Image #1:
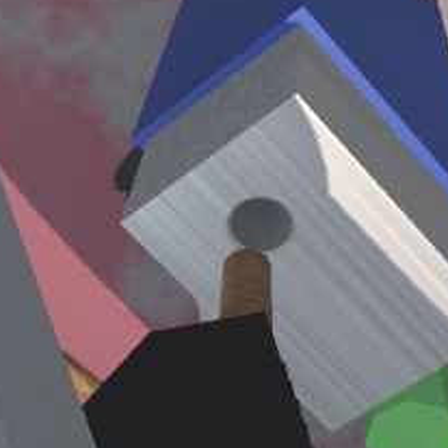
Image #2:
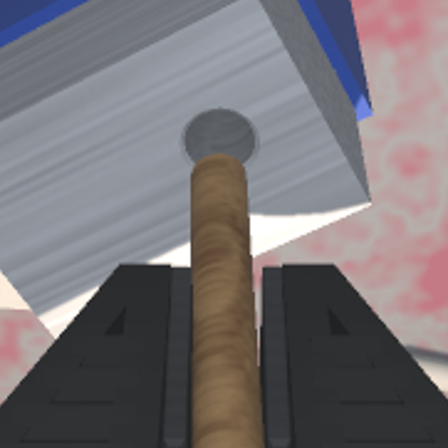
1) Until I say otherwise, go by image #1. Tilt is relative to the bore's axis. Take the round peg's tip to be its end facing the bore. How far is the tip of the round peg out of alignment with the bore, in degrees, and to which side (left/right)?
2.8 degrees, left
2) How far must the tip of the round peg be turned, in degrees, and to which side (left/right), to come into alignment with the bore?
2.8 degrees, right
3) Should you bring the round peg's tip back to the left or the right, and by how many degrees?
The right, 2.8°
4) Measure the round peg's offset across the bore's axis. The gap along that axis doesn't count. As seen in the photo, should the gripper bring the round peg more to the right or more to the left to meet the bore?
It should bring it more to the right.
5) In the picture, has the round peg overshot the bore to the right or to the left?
It has overshot to the left.
